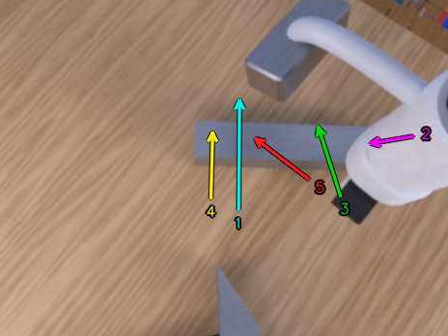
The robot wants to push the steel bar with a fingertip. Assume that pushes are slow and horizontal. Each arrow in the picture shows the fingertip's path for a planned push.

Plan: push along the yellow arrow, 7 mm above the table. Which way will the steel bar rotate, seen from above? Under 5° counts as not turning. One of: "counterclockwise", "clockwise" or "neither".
clockwise
